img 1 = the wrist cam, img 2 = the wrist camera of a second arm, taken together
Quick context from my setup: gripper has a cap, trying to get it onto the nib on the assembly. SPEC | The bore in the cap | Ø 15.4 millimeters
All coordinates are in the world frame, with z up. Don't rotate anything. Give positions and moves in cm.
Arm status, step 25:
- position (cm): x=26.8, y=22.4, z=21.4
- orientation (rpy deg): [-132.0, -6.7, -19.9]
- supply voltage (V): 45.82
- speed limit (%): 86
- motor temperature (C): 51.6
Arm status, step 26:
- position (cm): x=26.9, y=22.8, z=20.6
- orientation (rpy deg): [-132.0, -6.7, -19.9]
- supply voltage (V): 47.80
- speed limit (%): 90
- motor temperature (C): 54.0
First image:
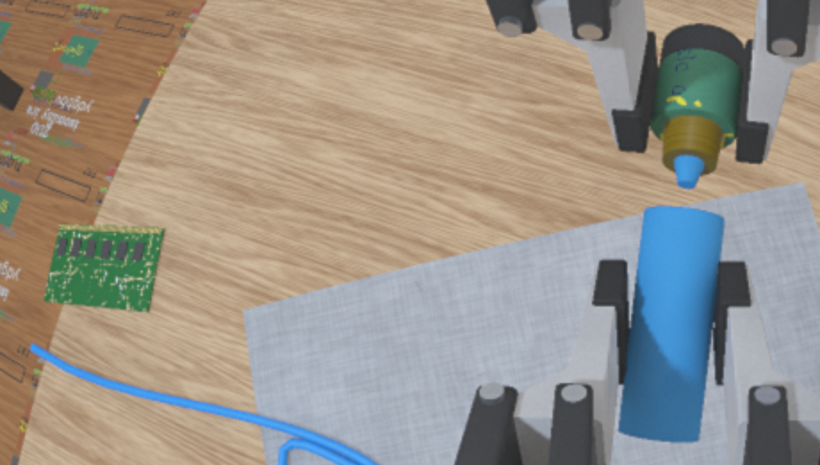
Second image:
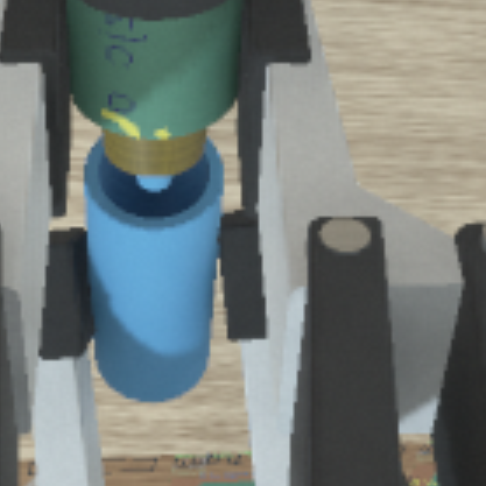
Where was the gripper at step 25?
x=26.8, y=22.4, z=21.4
